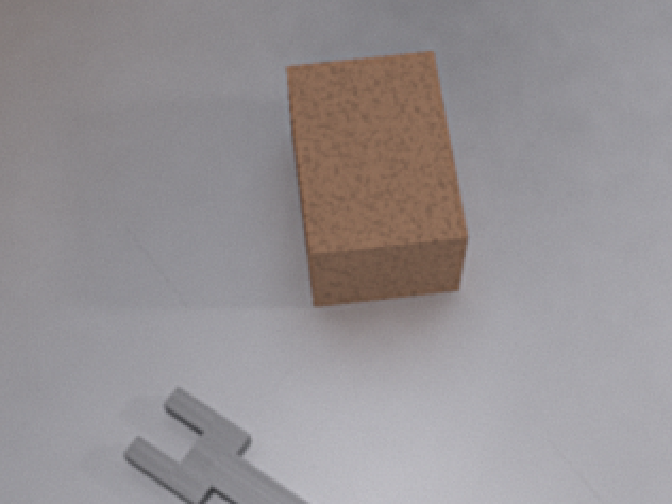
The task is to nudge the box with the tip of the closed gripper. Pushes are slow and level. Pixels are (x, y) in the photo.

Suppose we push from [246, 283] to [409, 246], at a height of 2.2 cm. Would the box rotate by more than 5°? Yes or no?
Yes
